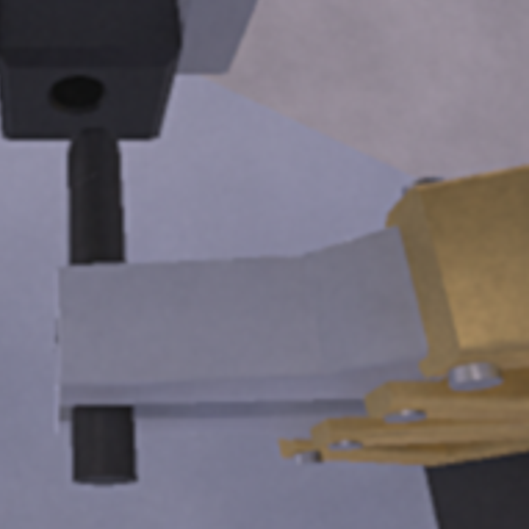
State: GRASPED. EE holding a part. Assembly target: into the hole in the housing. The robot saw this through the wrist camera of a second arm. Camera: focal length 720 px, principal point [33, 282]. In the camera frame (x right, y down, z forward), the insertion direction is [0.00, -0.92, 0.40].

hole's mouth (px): [77, 95]
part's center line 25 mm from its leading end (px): [98, 280]
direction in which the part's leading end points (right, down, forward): [0.00, -0.92, 0.40]
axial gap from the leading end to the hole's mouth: 9 mm
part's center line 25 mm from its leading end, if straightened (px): [98, 280]
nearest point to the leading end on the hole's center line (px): [78, 143]
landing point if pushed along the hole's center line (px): [91, 83]
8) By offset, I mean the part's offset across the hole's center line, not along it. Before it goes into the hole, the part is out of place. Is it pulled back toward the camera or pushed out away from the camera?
Pulled back
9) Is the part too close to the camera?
Yes.
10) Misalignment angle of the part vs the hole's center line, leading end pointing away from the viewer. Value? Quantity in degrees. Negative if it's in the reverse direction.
0.0
